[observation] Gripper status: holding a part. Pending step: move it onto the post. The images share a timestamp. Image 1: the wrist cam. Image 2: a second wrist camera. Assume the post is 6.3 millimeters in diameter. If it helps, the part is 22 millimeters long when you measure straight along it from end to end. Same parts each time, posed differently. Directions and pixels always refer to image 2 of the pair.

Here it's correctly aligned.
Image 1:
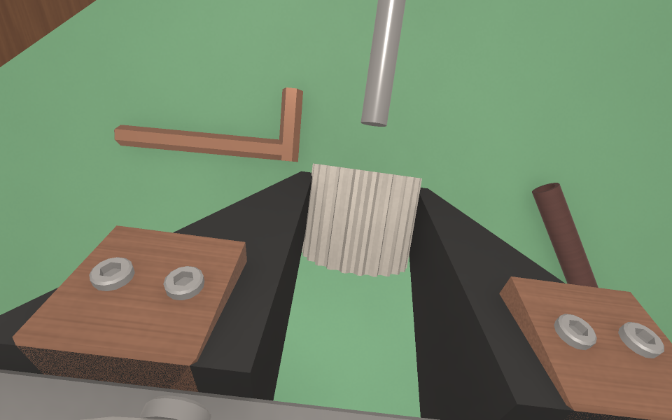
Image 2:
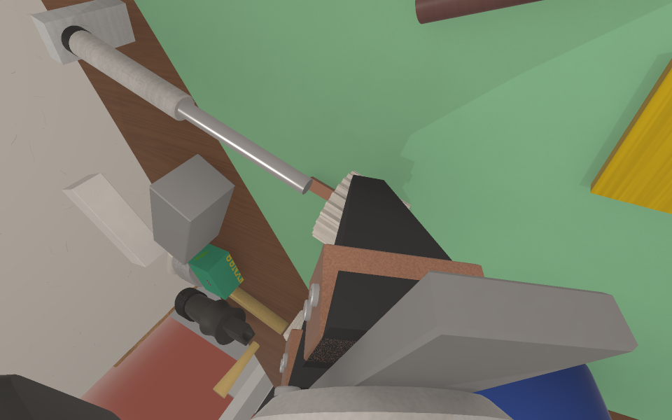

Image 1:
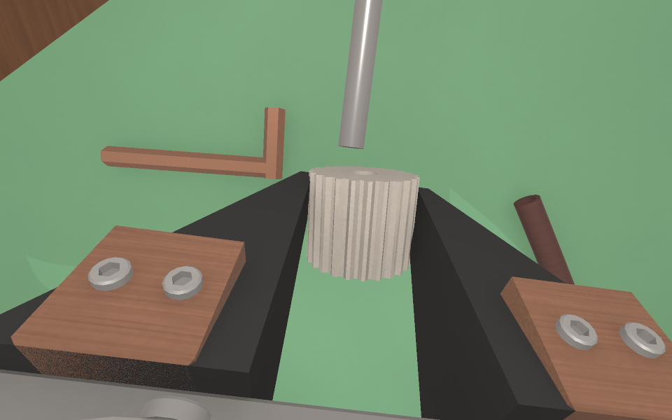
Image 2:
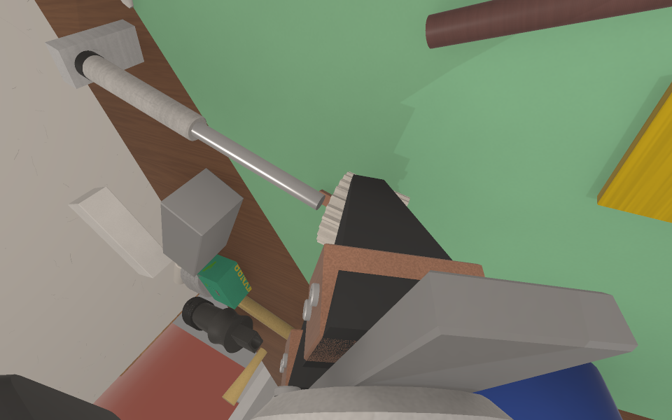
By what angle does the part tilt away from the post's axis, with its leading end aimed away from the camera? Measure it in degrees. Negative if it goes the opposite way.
0

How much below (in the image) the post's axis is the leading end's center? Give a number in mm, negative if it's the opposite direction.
-1

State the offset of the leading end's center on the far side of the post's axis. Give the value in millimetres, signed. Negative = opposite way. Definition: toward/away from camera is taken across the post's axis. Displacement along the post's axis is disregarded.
-4

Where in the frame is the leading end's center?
(334, 207)

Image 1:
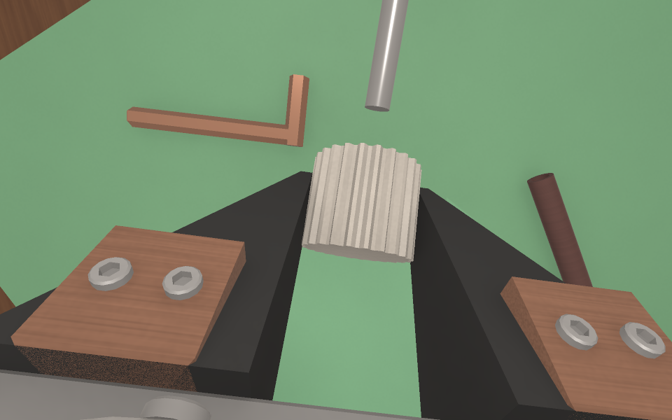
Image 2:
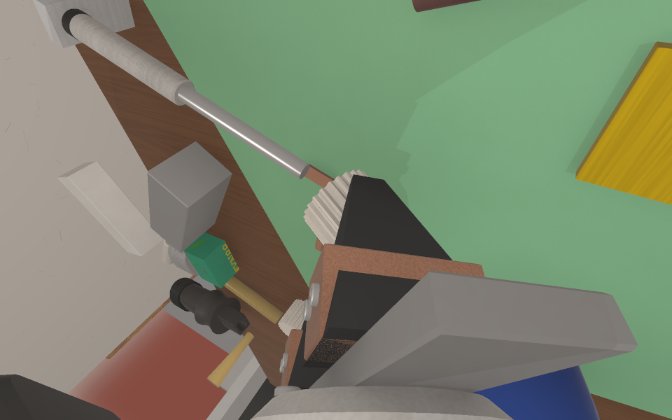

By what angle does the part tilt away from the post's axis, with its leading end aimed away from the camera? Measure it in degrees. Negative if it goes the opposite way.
14

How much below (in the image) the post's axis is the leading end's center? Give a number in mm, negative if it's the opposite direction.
2

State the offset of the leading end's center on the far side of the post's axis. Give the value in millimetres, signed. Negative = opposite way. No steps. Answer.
-1

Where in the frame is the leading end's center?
(335, 197)

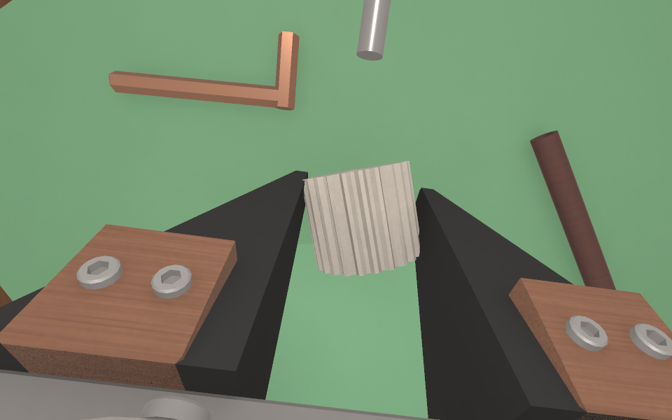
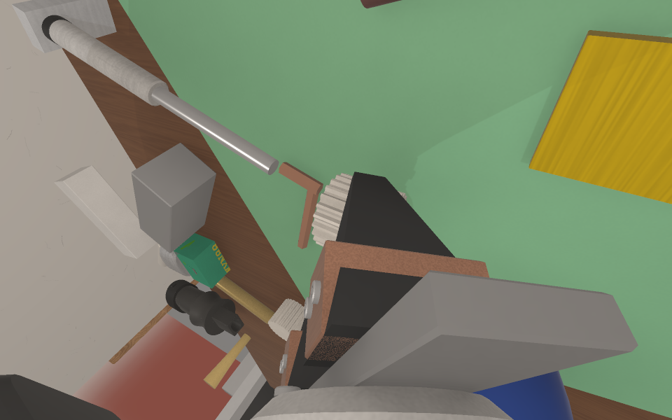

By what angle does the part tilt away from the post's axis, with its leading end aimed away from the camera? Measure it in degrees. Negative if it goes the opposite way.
14

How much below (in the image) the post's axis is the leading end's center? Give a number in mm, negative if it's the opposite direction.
1

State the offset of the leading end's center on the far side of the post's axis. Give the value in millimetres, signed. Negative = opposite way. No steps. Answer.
-1

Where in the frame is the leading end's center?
(332, 209)
